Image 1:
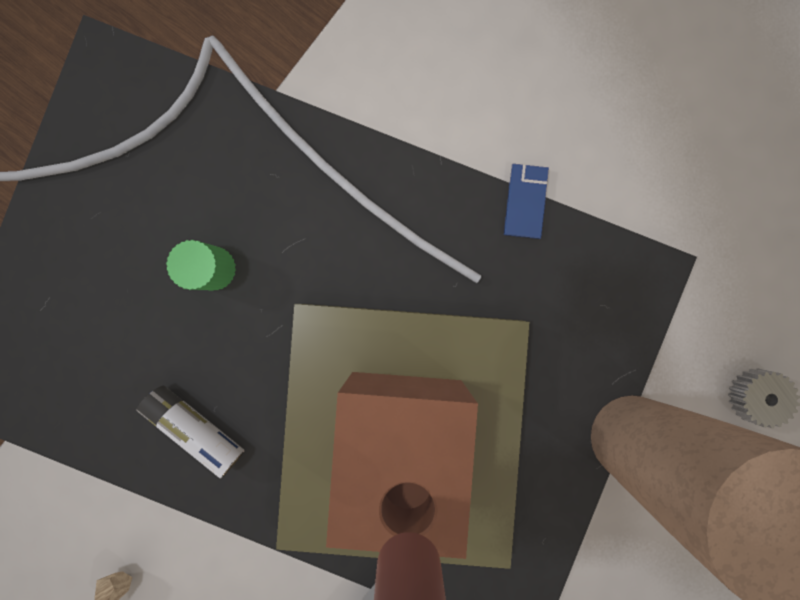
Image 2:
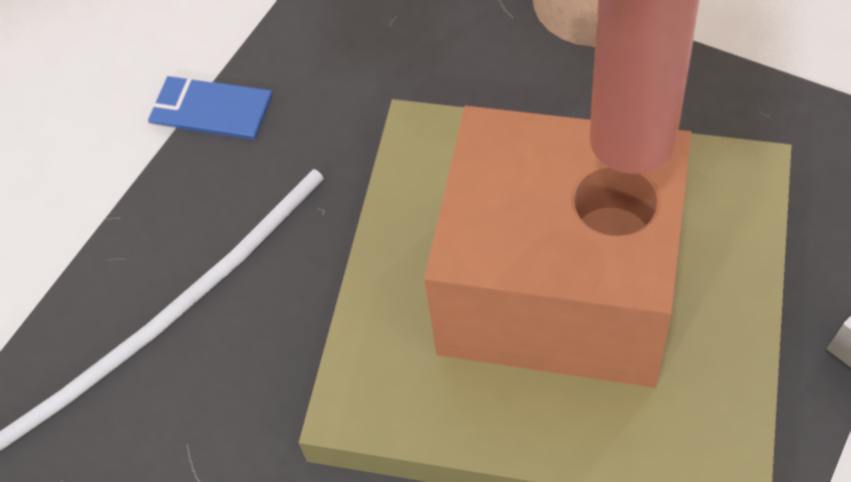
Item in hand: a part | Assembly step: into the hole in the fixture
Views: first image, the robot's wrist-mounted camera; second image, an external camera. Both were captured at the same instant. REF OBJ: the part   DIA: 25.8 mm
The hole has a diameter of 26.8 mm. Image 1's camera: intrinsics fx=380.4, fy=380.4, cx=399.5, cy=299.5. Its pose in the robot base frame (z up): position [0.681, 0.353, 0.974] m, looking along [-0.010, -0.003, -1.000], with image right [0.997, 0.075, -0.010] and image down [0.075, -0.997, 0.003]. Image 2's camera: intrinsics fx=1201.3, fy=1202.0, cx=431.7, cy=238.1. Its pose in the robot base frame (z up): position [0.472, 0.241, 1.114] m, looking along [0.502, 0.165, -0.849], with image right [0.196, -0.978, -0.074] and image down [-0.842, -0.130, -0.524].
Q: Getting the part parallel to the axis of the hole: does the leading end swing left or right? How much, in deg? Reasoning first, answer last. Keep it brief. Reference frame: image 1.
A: Leading end at [408, 563]
10 mm back along its center line: [409, 581]
If it were straight, that would be at [409, 581]
The difference has a component of 0.0 px right
At about 2.61 px/mm, that's 0.0 / 2.61 = 0.0 mm
Its tail end leans asin(0.0 / 10) = 0° that way
Answer: 0 degrees

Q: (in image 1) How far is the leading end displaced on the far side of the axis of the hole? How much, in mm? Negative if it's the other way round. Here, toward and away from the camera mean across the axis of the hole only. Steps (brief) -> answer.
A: Image 1: leading end at [408, 563], hole at [408, 510]
Image 2: leading end at [632, 138], hole at [615, 198]
Let g be the gap along the axis, d the offset away from image 1's camera, and s the offset to the right in image 1
s ≈ -0.1 mm
In image 1 it looks 19.0 mm out along the axis: 0.49 g + 0.87 d = 19.0
In image 2 it looks 3.2 mm across the axis (right is positive): 1.0 d - 0.06 s = 3.2
Solving: g = 33.1 mm, d = 3.2 mm
Answer: 3.2
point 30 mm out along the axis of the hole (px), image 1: [408, 550]
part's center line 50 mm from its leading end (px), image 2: [645, 26]
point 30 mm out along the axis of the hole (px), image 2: [621, 144]
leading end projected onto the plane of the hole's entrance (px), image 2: [625, 199]
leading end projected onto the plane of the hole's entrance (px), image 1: [408, 517]
